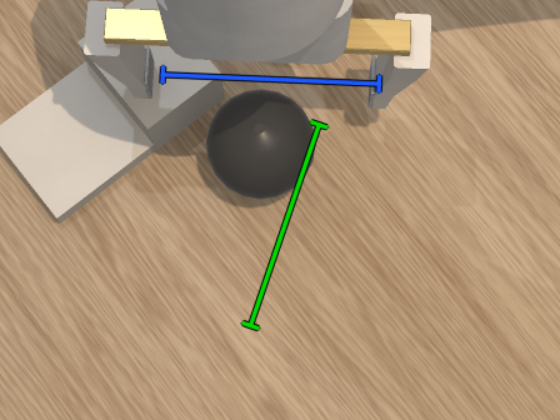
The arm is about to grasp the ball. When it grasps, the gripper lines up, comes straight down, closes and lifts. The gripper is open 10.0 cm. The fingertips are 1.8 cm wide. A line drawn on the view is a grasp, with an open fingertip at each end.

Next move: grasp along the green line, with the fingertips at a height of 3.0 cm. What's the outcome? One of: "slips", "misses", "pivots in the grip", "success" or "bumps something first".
bumps something first
